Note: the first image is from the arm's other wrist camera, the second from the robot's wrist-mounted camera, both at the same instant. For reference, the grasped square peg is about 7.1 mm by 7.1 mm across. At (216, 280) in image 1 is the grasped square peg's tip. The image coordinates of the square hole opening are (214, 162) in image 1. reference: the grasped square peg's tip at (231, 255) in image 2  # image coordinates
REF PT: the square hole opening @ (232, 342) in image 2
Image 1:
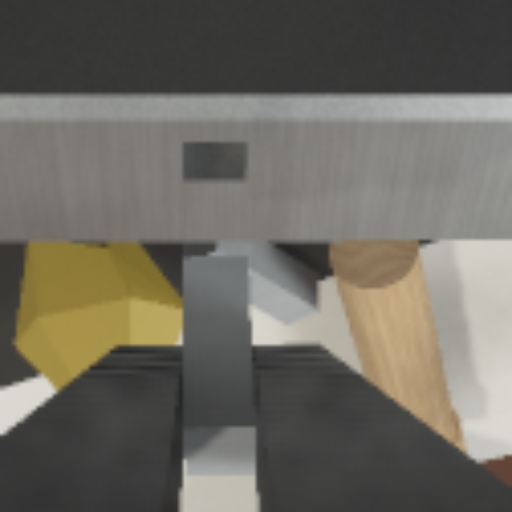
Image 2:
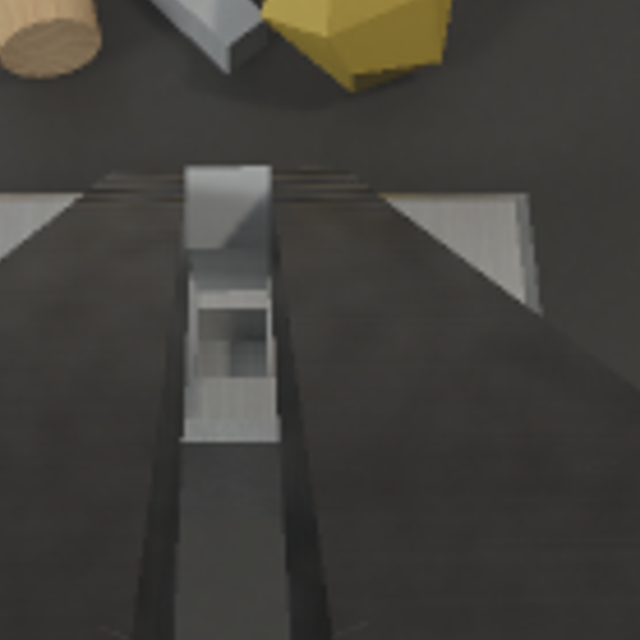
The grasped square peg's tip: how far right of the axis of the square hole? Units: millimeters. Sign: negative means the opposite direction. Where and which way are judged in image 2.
-0.1
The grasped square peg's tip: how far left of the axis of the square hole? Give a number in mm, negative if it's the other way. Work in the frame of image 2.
+0.1
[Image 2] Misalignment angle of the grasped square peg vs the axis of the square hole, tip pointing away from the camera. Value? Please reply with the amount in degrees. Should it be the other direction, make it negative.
+16
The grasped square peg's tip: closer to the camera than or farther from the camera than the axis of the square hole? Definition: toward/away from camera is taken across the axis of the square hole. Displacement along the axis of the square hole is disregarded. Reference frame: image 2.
farther
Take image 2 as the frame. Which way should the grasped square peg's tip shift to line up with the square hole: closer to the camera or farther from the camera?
closer
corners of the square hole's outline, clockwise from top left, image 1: (181, 142), (247, 142), (246, 181), (182, 181)
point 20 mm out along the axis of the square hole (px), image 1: (215, 311)
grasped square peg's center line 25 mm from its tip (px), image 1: (219, 451)
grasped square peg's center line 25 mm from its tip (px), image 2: (228, 207)
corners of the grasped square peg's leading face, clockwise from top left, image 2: (195, 220), (266, 219), (267, 290), (196, 291)
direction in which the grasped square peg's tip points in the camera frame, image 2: [0.00, 0.35, 0.94]
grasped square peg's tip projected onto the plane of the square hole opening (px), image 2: (231, 311)
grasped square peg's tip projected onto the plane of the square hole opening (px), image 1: (215, 179)
